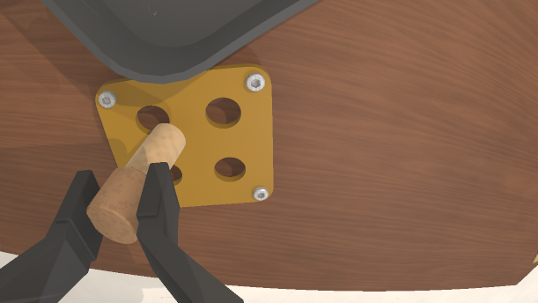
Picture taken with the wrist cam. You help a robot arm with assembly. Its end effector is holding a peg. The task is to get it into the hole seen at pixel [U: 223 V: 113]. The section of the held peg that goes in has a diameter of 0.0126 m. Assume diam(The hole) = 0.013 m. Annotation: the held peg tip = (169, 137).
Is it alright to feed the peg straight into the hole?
No. Swing the peg's tail end 16° to the right and 8° nearer to the camera, pivoting on its tip. Shift the peg 17.7 mm to the right and 8.8 mm nearer to the camera. Then push it straight in.
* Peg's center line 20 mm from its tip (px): (143, 175)
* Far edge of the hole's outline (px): (220, 128)
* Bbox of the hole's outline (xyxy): [205, 97, 241, 128]
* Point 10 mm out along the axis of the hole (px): (222, 128)
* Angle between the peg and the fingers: 18°
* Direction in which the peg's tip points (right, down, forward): [0.27, -0.71, 0.65]
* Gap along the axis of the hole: 7.2 mm
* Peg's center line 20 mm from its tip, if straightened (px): (160, 173)
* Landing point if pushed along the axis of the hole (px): (172, 127)
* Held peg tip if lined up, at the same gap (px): (222, 123)
